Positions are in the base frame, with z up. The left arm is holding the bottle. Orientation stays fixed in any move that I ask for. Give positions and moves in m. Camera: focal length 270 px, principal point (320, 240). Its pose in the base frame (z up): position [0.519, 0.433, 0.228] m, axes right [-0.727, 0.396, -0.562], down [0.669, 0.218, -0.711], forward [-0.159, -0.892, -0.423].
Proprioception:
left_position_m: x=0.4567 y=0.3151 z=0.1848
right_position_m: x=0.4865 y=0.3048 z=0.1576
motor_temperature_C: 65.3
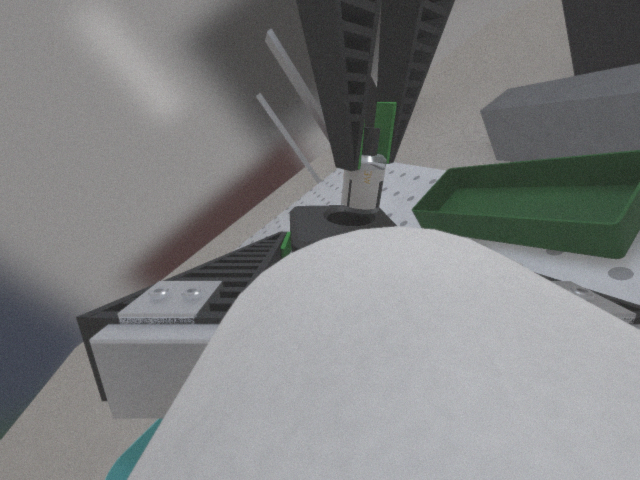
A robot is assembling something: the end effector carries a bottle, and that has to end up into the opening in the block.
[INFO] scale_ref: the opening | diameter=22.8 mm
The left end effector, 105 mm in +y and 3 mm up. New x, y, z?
x=0.4567 y=0.4201 z=0.1878

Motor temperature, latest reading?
65.3 C
